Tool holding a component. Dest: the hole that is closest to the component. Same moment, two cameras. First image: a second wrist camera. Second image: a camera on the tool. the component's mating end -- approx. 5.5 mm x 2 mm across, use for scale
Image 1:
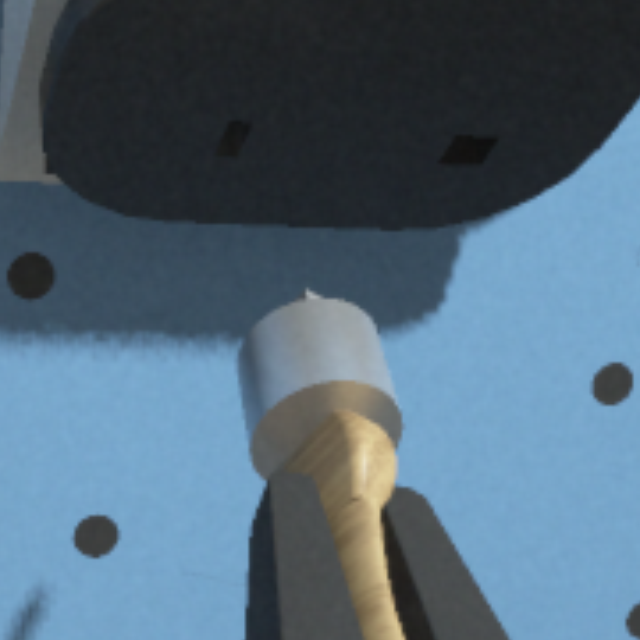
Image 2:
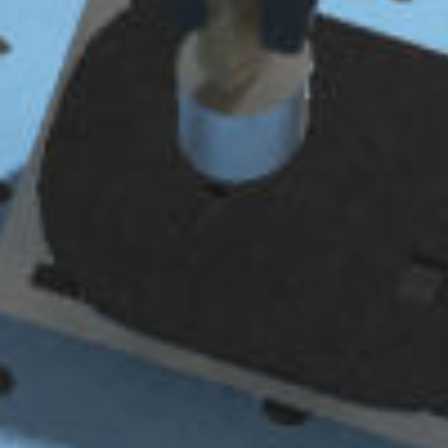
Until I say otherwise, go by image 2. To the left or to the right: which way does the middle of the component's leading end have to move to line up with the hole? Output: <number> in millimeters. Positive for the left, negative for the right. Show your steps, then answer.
Tip at (241, 162), hole at (208, 210)
Gap along the axis ≈ 23.2 mm
Pushed straight in, it lands at (232, 204)
Its miss has a component of 23.9 px to the right
Scale that way ≈ 8.12 px/mm
Offset = 23.9 / 8.12 = 2.9 mm
Answer: +2.9
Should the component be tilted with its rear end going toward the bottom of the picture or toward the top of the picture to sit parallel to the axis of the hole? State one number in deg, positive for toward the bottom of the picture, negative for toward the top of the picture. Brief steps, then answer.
Tip at (241, 162)
20 mm back along its center line: (244, 53)
If it were straight, that would be at (251, 118)
The difference has a component of 67.5 px toward the top of the picture
At about 9.57 px/mm, that's 67.5 / 9.57 = 7.1 mm
Its rear end leans asin(7.1 / 20) = 21° that way, so its tip points toward the bottom of the picture
Answer: +21
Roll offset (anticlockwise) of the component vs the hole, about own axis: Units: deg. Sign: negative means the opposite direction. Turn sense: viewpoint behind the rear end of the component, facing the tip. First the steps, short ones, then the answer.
Across its tip, its midline runs from (234, 157) to (248, 167)
Matched to the hole, that would run from (232, 160) to (250, 164)
So it's rolled about 22° clockwise
Answer: -22
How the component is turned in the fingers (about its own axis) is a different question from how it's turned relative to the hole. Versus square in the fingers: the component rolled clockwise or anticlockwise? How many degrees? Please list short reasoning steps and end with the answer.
Across its tip, its midline runs from (234, 157) to (248, 167)
Square in the fingers, that would run from (232, 160) to (250, 164)
So it's rolled about 22° clockwise
Answer: 22 deg clockwise
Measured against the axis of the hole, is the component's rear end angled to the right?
No
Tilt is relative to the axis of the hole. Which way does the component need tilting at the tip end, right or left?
Left
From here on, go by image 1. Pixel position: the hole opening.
(233, 139)
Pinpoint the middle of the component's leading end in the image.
(296, 310)
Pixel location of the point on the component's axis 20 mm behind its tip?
(327, 448)
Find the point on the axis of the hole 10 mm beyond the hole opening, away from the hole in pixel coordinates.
(247, 212)
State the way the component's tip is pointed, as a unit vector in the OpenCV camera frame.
[0.03, -0.59, 0.81]
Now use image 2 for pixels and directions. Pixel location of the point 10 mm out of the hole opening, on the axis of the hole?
(210, 193)
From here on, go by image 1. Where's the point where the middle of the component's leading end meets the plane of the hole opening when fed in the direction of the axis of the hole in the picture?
(260, 131)
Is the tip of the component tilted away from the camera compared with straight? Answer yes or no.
yes
